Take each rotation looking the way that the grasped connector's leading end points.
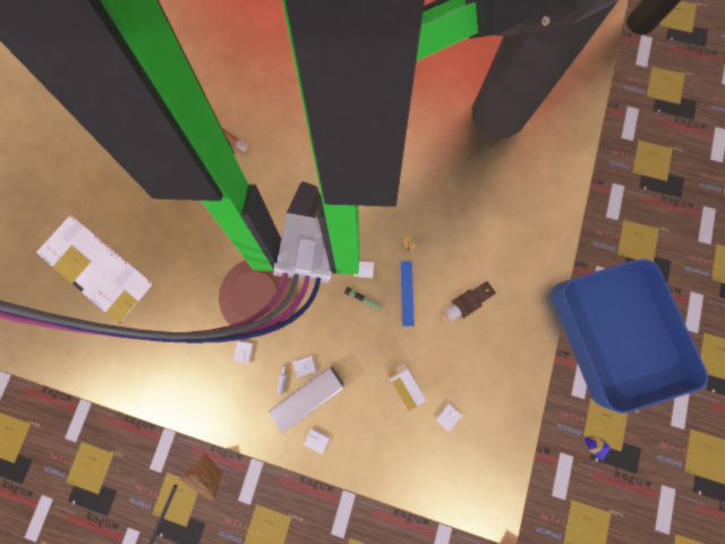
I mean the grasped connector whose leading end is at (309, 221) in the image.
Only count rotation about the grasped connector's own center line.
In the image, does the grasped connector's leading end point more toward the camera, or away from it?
Away
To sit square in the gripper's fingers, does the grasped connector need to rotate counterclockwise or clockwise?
Counterclockwise
